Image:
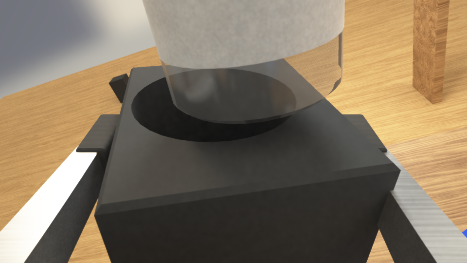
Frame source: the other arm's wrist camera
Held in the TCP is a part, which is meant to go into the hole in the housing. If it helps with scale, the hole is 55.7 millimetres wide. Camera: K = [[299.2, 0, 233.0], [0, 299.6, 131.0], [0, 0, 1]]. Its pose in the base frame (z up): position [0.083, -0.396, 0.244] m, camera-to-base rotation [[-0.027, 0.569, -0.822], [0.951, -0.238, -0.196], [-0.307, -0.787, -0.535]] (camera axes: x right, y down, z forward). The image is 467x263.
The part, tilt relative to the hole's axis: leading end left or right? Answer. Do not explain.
Right
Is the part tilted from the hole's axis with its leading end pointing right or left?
Right
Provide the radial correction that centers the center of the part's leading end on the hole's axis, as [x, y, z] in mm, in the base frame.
[-9.9, -12.8, 3.6]
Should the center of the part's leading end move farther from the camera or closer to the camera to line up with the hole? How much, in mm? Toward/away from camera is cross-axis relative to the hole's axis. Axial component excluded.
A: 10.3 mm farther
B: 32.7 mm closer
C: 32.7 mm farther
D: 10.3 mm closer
A
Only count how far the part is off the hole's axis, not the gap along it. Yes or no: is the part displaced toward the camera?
Yes
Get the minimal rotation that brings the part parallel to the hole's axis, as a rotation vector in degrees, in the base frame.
[-9, 0, -1]
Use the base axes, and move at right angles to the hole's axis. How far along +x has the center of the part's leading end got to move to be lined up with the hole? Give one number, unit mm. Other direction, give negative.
-9.9
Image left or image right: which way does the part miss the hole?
Image right
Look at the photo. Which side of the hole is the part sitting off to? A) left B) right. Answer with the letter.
B
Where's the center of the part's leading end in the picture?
(254, 84)
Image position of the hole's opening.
(214, 96)
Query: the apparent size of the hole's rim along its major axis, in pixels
165 px
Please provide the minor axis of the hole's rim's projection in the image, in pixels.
73 px
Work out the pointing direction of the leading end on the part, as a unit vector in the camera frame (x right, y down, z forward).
[0.17, 0.84, 0.51]
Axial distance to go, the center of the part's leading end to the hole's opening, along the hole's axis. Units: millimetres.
8.9 mm
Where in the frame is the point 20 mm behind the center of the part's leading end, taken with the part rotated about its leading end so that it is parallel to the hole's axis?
(257, 14)
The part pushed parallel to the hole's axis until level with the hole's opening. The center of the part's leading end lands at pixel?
(253, 110)
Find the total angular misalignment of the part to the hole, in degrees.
9°
